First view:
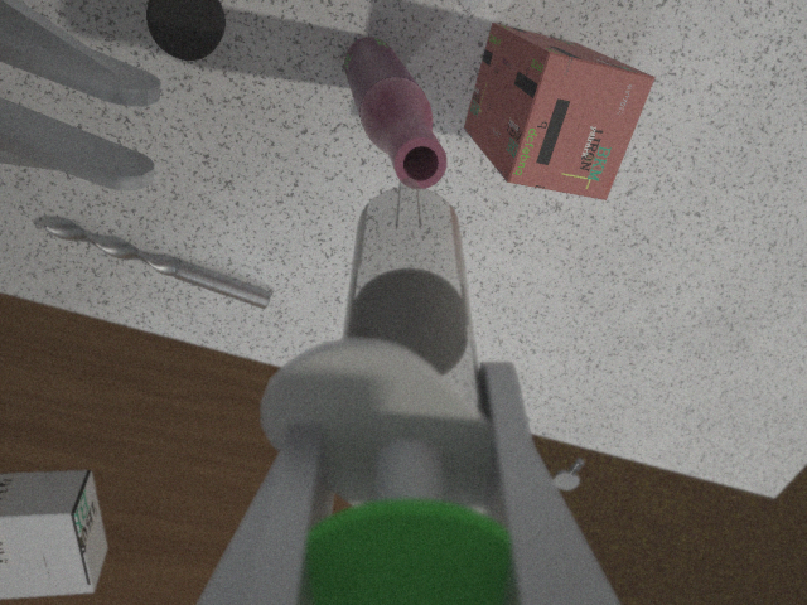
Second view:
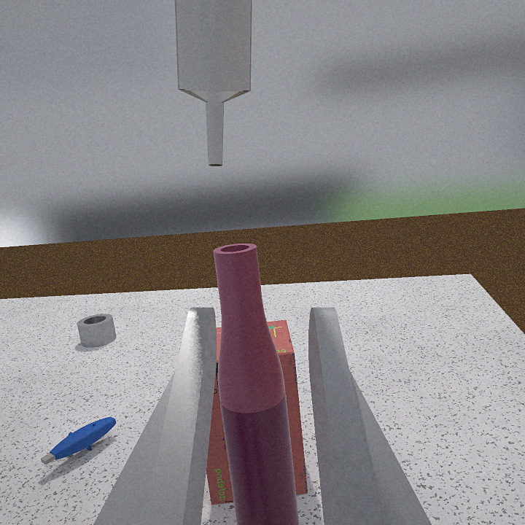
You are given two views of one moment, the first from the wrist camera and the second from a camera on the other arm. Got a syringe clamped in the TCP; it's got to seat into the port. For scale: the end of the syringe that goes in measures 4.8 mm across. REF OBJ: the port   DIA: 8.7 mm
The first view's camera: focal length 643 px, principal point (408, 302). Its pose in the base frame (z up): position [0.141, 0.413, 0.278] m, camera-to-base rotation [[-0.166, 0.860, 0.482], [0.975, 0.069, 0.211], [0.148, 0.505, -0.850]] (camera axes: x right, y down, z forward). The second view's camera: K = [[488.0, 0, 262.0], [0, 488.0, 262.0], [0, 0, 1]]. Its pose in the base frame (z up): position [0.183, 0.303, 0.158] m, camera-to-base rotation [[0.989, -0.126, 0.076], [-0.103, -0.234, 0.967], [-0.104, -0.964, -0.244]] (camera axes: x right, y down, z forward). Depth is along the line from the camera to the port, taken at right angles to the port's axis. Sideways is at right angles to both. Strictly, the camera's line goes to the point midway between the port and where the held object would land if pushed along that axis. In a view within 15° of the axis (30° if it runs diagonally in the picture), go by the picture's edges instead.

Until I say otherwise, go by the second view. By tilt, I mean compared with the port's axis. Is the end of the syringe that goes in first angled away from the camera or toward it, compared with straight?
away

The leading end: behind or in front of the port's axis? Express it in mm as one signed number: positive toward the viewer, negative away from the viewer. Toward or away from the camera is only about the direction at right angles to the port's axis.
7

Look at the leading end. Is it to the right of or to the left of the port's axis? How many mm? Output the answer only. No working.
left, 3 mm

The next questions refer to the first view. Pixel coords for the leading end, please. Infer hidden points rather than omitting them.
(408, 186)

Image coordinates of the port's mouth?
(420, 163)

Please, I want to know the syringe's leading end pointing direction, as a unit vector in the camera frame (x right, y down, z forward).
[0.00, -0.59, 0.81]

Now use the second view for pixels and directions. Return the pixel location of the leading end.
(215, 165)

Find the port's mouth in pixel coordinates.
(234, 248)

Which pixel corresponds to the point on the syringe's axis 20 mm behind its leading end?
(214, 87)

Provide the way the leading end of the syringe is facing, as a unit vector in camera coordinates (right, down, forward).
[-0.02, 0.93, 0.36]

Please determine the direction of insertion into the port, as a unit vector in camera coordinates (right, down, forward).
[0.10, 0.96, 0.24]

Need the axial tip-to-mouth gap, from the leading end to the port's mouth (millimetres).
25 mm

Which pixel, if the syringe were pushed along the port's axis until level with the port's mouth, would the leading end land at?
(226, 254)

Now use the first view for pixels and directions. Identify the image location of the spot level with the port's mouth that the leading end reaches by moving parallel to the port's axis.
(392, 149)

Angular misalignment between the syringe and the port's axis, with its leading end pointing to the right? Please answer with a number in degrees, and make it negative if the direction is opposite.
9.9
